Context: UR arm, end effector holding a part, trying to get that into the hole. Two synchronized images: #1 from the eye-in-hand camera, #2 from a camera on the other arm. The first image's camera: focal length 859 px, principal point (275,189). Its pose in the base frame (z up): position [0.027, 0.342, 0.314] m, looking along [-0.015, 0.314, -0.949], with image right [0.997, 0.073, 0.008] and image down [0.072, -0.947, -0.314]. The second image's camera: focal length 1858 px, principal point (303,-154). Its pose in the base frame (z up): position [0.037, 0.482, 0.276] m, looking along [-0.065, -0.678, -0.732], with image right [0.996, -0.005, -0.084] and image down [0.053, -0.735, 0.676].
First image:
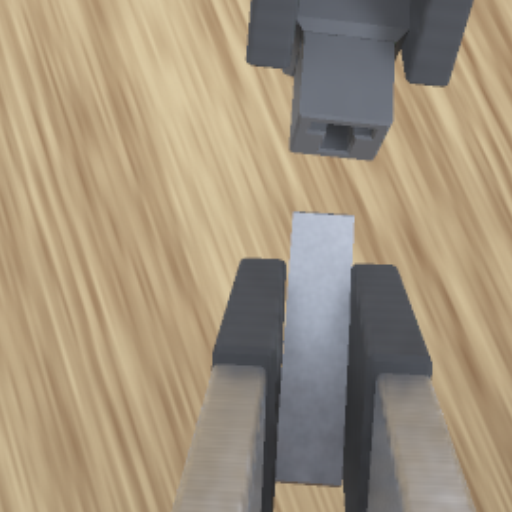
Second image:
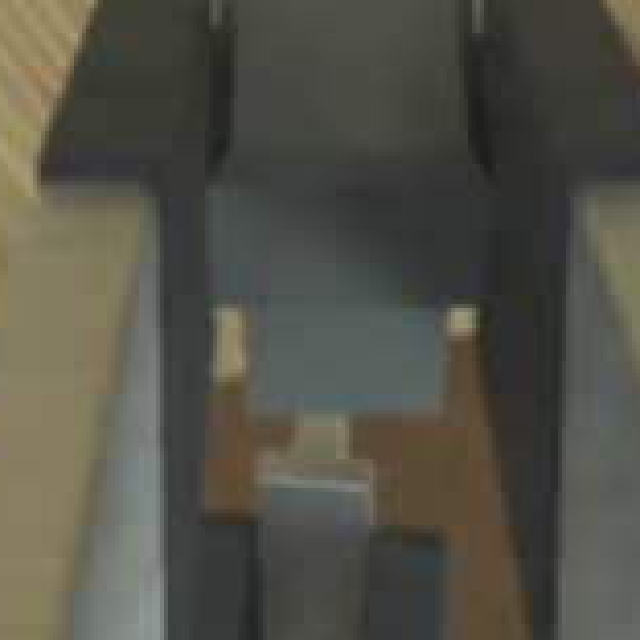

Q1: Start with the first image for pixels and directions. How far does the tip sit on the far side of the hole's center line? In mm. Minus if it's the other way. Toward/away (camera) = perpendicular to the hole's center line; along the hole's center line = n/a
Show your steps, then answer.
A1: The first image: tip at (322,221), hole at (338,139)
The second image: tip at (319,432), hole at (341,339)
Let g be the gap along the axis, d the offset away from the first image's camera, and s the offset to the right in the first image
s ≈ -1.4 mm
In the first image it looks 10.0 mm out along the axis: 0.9 g + 0.43 d = 10.0
In the second image it looks 5.9 mm out along the axis: 0.59 g - 0.81 d + 0.08 s = 5.9
Solving: g = 10.9 mm, d = 0.5 mm
=> 0.5

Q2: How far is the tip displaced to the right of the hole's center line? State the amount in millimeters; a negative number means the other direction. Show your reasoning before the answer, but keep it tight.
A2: Tip at (322,221), hole at (338,139)
Gap along the axis ≈ 10.8 mm
Pushed straight in, it lands at (327,140)
Its miss has a component of 11.1 px to the left
Scale that way ≈ 7.89 px/mm
Offset = 11.1 / 7.89 = 1.4 mm
=> -1.4

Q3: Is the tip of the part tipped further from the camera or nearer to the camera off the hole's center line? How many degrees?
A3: Nearer, 3°

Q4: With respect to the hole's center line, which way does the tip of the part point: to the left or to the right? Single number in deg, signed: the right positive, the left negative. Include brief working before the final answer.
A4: Tip at (322,221)
30 mm back along its center line: (307,479)
If it were straight, that would be at (308,479)
The difference has a component of 1.1 px to the left
At about 9.06 px/mm, that's 1.1 / 9.06 = 0.1 mm
Its rear end leans asin(0.1 / 30) = 0° that way
=> 0

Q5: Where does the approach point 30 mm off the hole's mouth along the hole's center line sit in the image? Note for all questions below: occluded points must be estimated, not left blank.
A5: (326,379)

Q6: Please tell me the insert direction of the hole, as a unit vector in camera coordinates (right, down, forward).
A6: [0.07, -0.93, 0.37]

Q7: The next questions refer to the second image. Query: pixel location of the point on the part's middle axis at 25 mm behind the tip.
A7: (318,610)

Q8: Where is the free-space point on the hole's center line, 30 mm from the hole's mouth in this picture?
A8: (336,595)

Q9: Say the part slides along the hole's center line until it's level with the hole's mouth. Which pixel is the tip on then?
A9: (319,330)

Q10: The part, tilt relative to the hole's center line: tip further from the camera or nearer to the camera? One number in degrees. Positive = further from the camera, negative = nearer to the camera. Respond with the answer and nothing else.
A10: -3

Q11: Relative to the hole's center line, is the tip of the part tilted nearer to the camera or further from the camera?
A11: Nearer
